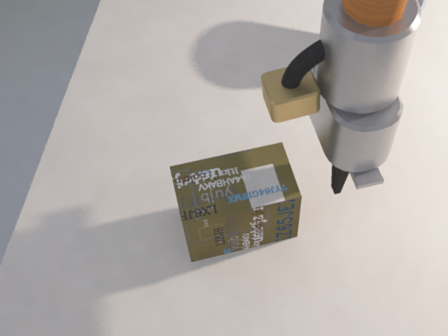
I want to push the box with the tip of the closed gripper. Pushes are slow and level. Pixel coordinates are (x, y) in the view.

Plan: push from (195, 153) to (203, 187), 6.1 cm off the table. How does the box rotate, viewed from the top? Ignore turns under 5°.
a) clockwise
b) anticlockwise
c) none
b
